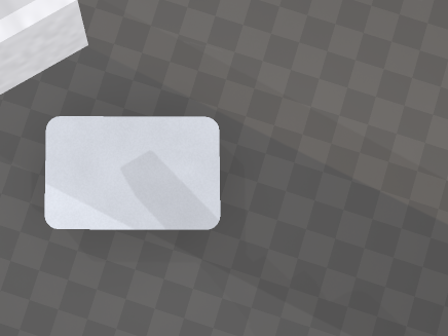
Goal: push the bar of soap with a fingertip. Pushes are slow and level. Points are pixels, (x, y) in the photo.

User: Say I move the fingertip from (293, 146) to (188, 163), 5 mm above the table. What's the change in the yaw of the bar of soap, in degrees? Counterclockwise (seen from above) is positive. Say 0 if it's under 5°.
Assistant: 0
